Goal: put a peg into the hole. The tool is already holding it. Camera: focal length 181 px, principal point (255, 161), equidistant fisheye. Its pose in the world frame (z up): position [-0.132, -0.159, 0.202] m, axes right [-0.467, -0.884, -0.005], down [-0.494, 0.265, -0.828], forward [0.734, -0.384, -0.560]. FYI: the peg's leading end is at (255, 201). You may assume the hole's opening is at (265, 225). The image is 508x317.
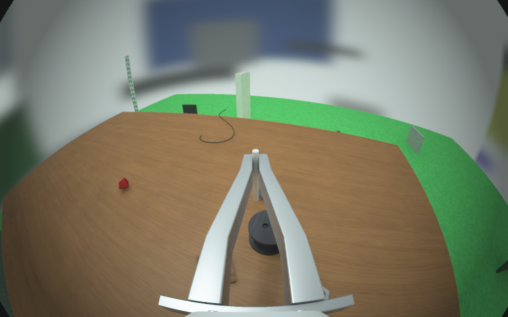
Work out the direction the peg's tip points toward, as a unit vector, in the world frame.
[0.00, 0.00, -1.00]
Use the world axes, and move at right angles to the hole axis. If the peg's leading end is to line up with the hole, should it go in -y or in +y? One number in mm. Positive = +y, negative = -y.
-4.5
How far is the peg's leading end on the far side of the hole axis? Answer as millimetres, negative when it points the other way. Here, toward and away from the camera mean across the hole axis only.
10.7
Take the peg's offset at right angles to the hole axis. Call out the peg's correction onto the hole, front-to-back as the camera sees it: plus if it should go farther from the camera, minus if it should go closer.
-10.7 mm
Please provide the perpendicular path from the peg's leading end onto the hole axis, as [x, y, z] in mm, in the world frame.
[-14.9, -4.5, 0.0]
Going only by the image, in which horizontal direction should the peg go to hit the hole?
Rightward
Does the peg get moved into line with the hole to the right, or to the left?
right
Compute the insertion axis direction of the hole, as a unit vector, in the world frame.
[0.00, 0.00, -1.00]
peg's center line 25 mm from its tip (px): (255, 183)
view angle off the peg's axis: 43.5°
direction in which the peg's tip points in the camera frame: [0.00, 0.83, 0.56]
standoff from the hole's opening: 30.5 mm
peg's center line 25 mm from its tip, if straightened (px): (255, 183)
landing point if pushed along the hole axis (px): (255, 218)
